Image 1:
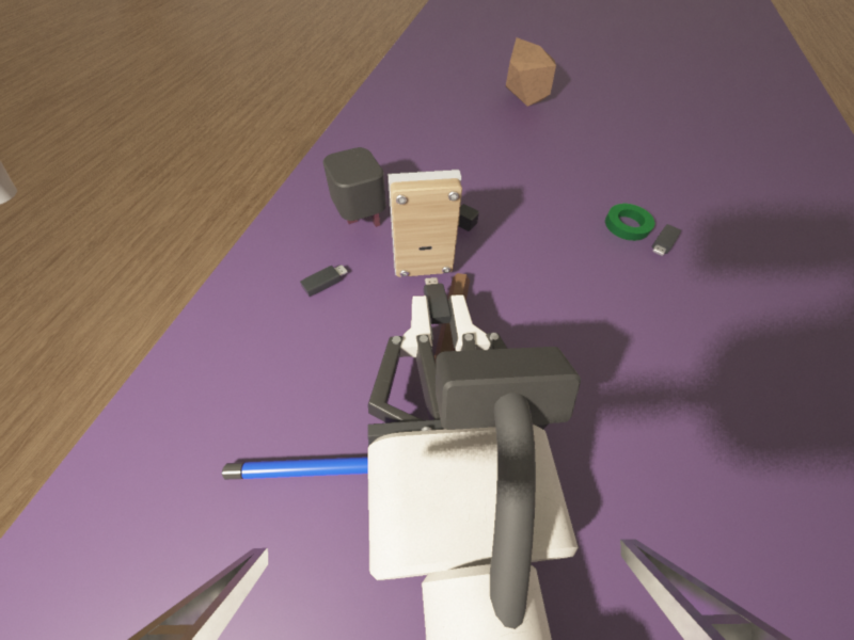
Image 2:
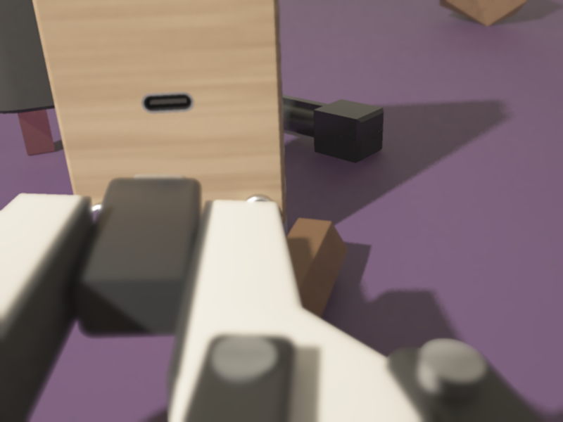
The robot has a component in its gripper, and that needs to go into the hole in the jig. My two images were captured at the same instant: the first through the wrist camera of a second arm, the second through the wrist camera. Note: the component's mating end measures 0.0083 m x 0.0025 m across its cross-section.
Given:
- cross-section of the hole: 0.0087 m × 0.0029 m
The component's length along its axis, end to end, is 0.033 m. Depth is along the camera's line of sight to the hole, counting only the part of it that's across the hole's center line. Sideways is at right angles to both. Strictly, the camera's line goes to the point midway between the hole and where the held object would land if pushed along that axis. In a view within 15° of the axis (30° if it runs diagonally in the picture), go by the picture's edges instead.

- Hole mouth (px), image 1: (425, 248)
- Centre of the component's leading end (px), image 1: (431, 279)
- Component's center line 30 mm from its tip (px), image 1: (440, 316)
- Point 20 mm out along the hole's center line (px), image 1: (429, 270)
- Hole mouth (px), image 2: (167, 102)
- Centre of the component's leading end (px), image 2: (160, 181)
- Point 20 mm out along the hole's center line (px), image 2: (151, 140)
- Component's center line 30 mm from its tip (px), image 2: (139, 293)
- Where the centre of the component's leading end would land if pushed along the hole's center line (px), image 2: (175, 132)
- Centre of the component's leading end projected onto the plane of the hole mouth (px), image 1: (426, 254)
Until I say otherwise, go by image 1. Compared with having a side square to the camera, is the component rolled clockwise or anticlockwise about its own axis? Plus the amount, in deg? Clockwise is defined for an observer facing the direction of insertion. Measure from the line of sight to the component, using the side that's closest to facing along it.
Unclear from this view: probably between 24 degrees clockwise and 5 degrees anticlockwise. I'd look again from closer, or from another side.
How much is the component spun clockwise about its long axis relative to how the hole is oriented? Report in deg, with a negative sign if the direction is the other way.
5
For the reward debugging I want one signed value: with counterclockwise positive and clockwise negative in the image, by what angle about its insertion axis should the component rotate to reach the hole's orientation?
5°
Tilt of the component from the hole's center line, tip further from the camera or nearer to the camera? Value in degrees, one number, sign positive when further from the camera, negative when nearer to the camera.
-1
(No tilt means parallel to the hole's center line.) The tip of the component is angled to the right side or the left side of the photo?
It is angled to the left side.
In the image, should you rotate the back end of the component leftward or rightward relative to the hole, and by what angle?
Leftward, 3°
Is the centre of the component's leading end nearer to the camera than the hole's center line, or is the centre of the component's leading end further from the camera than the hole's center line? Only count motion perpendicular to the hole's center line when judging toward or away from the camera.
Further
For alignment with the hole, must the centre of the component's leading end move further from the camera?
No
